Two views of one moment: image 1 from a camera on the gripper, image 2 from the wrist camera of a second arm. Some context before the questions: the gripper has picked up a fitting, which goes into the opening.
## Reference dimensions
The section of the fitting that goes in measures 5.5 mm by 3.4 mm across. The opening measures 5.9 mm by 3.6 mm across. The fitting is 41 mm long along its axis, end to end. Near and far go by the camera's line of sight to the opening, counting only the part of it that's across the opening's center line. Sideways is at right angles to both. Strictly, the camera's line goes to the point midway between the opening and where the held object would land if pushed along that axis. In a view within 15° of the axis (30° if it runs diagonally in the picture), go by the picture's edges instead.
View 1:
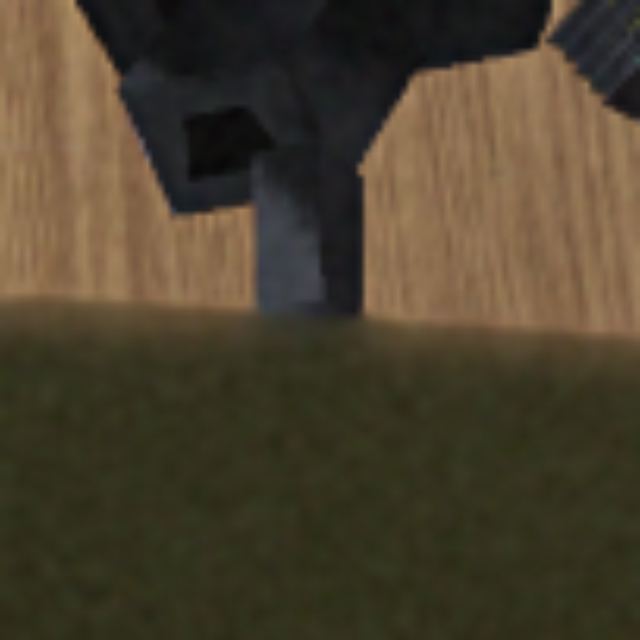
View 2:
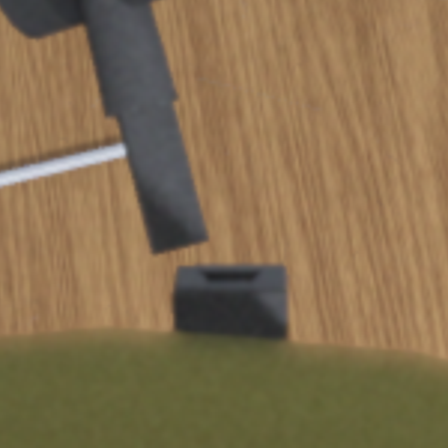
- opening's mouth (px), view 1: (227, 142)
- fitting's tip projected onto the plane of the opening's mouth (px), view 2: (178, 273)
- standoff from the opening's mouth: 2.3 mm
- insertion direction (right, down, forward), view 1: [0.32, -0.48, 0.82]
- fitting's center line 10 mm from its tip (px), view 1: (299, 301)
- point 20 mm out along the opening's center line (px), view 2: (228, 59)
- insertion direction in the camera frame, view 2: [0.01, 0.97, 0.26]
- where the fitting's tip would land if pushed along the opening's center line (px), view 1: (315, 143)
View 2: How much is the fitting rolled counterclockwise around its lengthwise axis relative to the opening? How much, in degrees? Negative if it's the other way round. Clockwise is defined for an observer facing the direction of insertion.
-3
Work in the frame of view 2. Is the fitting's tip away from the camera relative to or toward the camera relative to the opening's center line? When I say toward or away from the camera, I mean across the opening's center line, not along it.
away
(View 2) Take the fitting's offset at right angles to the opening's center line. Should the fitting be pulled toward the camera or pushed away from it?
pulled
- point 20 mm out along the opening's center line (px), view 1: (82, 358)
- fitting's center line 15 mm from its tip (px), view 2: (137, 90)
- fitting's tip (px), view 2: (178, 249)
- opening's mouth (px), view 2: (230, 276)
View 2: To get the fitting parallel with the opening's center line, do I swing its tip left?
yes
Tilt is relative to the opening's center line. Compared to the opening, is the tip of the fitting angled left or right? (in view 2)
Right.
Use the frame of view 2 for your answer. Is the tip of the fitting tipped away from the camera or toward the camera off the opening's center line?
toward
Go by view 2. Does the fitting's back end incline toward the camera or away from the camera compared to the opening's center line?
away
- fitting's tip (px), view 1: (300, 166)
